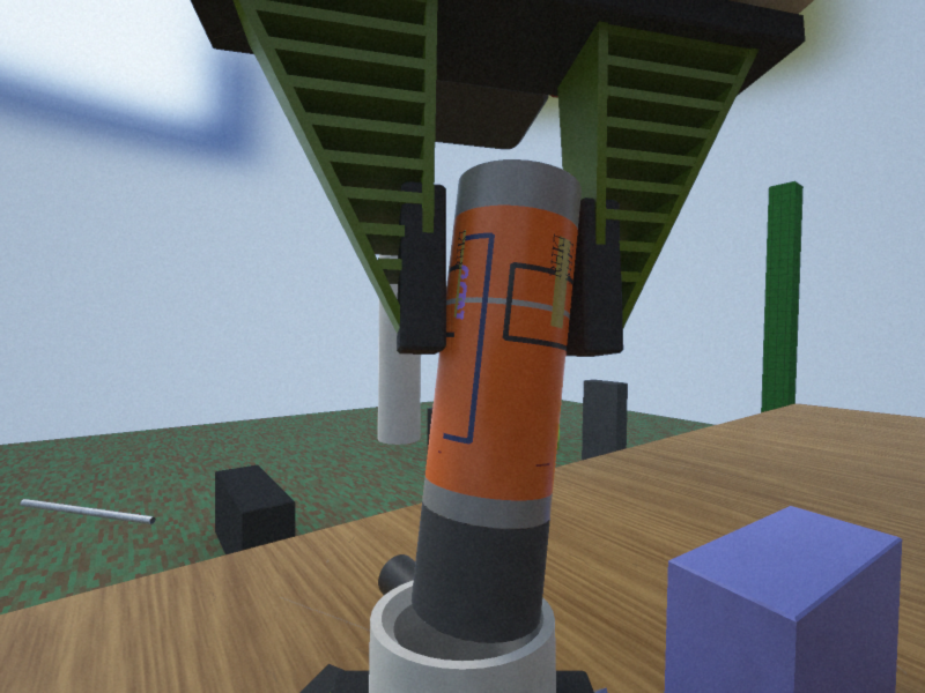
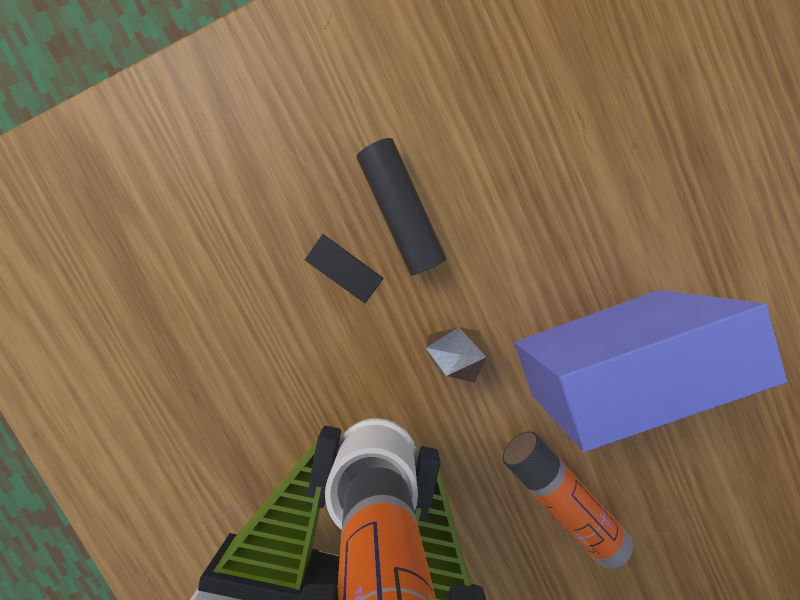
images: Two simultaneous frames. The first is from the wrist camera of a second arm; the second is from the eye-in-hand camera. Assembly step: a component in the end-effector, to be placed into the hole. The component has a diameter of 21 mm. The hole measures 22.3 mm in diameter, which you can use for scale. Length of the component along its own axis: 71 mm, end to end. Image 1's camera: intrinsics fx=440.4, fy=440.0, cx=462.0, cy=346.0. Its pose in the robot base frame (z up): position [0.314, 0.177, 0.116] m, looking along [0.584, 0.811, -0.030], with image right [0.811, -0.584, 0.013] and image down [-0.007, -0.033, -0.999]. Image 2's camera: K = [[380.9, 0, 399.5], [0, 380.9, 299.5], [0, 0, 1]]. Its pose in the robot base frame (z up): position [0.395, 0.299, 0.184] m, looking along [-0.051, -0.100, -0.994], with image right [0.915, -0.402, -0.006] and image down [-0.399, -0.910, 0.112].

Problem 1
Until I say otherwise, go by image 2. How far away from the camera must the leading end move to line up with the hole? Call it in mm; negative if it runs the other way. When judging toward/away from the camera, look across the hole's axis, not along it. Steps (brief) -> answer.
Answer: Image 2: leading end at [377, 499], hole at [371, 494]
Image 1: leading end at [475, 605], hole at [462, 611]
Let g be the gap along the axis, d the offset away from image 2's camera, and s the offset to the right in image 2
s ≈ 2.0 mm
In image 2 it looks 1.2 mm out along the axis: 0.45 g + 0.89 d - 0.01 s = 1.2
In image 1 it looks 0.8 mm out along the axis: 0.9 g - 0.44 d + 0.04 s = 0.8
Solving: g = 1.2 mm, d = 0.8 mm
Answer: -0.8
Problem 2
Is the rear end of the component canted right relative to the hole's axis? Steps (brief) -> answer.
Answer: Leading end at [377, 499]
30 mm back along its center line: [383, 570]
If it were straight, that would be at [370, 564]
The difference has a component of 13.4 px right
At about 4.22 px/mm, that's 13.4 / 4.22 = 3.2 mm
Its rear end leans asin(3.2 / 30) = 6° that way, so its leading end points left
Answer: Yes
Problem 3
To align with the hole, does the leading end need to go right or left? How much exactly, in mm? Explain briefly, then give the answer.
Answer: Leading end at [377, 499], hole at [371, 494]
Gap along the axis ≈ 1.2 mm
Pushed straight in, it lands at [377, 497]
Its miss has a component of 6.4 px right
Scale that way ≈ 3.14 px/mm
Offset = 6.4 / 3.14 = 2.0 mm
Answer: 2.0 mm left
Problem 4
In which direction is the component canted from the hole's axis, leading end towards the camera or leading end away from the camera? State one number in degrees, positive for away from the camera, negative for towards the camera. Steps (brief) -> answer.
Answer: If it were straight, the component would be seen about 27° from end-on
It's seen about 30° from end-on
Its rear end leans 30 - 27 = 3° away from the camera, so its leading end points towards the camera
Answer: -3
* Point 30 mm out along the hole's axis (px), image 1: [462, 425]
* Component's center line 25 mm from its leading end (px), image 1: [491, 450]
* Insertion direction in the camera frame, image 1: [0.00, 1.00, -0.09]
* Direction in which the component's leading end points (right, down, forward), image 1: [-0.11, 0.99, -0.06]
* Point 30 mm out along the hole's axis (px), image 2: [362, 557]
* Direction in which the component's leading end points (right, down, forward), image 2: [-0.11, -0.04, 0.99]
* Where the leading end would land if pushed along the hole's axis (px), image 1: [475, 612]
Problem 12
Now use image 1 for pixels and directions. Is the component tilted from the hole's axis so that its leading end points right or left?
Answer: Left
